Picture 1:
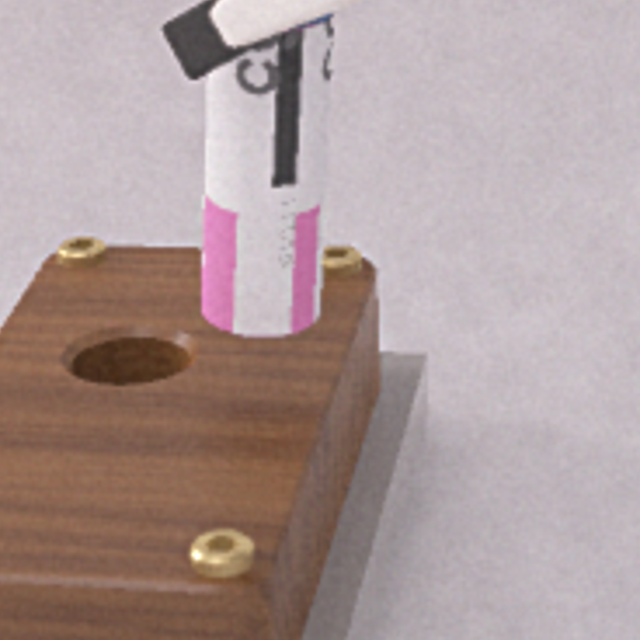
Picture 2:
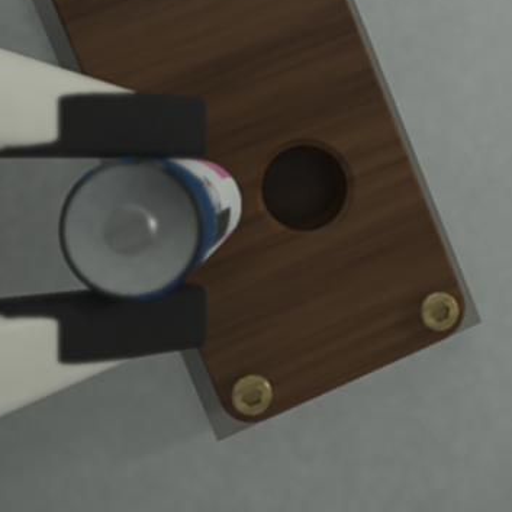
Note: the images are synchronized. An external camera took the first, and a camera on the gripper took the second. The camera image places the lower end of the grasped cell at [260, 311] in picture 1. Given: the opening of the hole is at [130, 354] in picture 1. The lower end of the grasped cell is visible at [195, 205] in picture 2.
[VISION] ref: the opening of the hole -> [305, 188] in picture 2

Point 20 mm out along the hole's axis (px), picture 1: [120, 205]
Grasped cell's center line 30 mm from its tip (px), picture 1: [269, 80]
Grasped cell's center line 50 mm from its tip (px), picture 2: [131, 229]
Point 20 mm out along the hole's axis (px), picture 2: [318, 192]
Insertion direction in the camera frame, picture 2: [-0.16, 0.00, 0.99]
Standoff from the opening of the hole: 8.7 mm
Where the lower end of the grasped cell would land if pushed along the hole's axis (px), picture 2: [197, 202]
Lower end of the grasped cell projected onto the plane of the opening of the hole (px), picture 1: [263, 376]
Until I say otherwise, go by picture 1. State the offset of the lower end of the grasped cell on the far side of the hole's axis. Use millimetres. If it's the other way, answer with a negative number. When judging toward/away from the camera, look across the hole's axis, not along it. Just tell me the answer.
-8.7
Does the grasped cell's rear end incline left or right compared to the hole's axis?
Right
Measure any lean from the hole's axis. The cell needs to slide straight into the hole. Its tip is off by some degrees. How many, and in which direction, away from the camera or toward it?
3 degrees, away from the camera.
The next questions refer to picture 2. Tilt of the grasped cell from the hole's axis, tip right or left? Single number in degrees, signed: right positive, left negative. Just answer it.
+5
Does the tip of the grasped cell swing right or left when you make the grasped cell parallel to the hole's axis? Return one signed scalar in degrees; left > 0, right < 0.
+5
